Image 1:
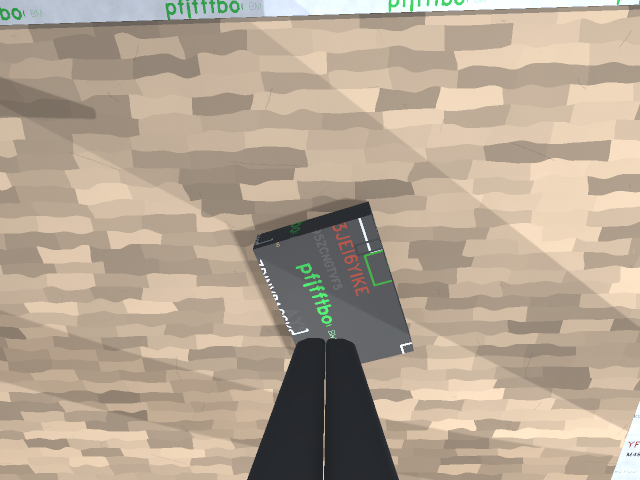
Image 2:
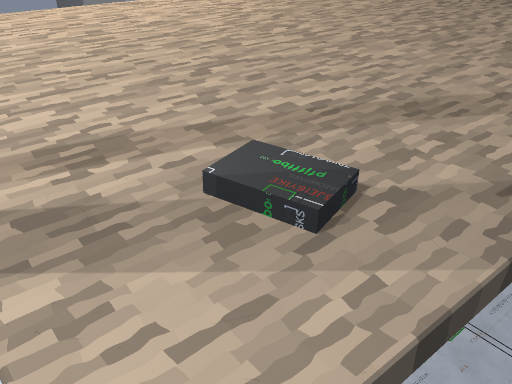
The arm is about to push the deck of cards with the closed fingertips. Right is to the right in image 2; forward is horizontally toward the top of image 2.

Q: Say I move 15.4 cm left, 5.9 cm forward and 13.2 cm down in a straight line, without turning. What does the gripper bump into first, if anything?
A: Nothing
